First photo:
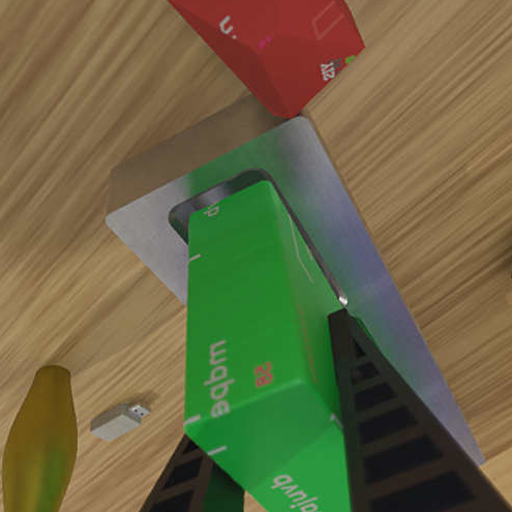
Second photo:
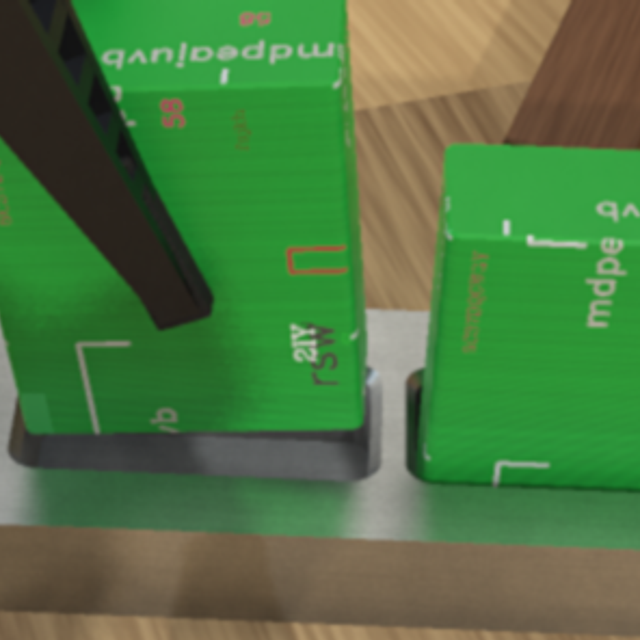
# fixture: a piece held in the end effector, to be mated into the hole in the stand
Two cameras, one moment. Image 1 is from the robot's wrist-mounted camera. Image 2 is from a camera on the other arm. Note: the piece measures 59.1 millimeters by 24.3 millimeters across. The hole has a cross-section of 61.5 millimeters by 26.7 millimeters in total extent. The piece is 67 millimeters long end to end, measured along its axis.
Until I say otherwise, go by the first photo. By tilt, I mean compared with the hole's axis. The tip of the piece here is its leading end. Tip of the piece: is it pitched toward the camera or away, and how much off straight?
Away, 5°
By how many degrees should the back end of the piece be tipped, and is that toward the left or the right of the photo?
2°, toward the right.
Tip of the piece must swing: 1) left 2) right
1
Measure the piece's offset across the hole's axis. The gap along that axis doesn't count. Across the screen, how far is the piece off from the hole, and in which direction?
2 mm to the right
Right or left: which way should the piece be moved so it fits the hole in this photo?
left
